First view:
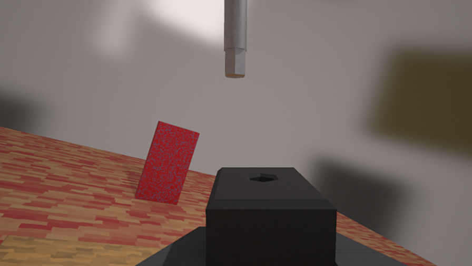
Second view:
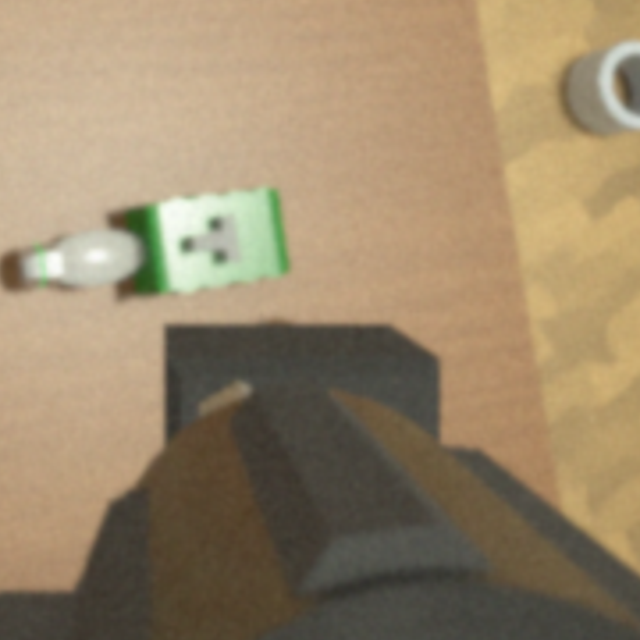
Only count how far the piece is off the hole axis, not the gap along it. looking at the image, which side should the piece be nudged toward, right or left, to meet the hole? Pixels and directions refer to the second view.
right

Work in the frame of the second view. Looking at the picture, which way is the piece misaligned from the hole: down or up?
Up
